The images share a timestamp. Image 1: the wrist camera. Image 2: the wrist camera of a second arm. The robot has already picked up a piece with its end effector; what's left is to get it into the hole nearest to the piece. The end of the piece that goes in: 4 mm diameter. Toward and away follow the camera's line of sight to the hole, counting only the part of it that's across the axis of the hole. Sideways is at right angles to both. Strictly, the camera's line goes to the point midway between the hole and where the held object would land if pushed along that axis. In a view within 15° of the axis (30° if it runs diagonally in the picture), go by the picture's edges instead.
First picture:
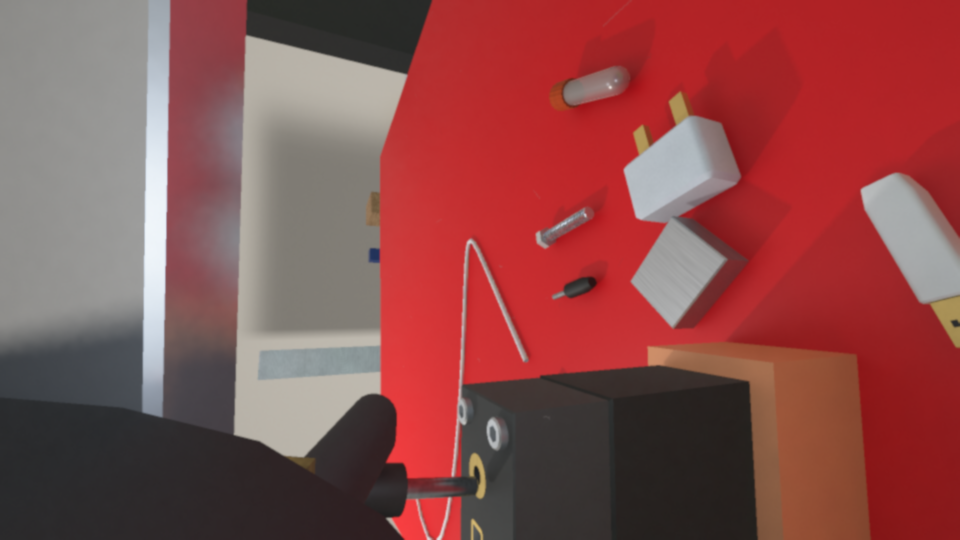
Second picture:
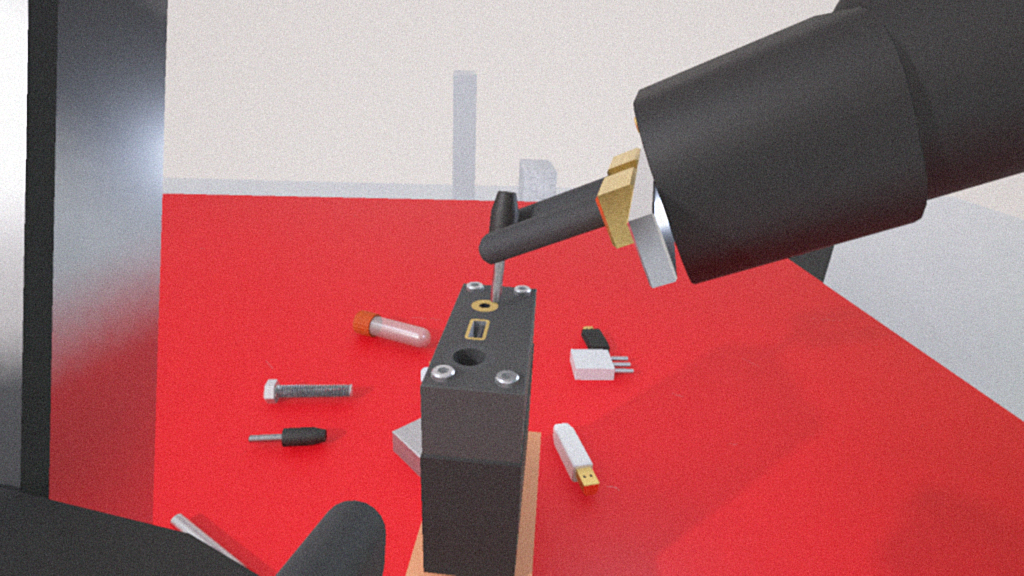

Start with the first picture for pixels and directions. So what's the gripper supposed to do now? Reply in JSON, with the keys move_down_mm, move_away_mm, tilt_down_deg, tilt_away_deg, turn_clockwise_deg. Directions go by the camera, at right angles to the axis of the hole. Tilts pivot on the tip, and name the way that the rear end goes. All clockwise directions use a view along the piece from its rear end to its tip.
{"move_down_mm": -2.1, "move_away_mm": 3.3, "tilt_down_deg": 7, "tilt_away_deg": 7, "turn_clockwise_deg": 0}
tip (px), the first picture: (476, 485)
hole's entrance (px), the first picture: (477, 475)
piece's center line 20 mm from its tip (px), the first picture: (390, 489)
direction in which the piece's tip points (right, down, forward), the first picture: [0.88, 0.21, 0.44]
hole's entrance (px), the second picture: (484, 305)
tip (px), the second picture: (495, 302)
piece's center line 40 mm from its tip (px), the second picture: (507, 192)
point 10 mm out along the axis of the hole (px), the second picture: (485, 280)
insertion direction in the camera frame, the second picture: [-0.04, 0.91, 0.41]
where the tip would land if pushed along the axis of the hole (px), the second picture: (495, 307)
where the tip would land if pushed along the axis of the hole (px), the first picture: (483, 484)

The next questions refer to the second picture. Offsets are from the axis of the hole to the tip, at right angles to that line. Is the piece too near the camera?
Yes

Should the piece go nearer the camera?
No
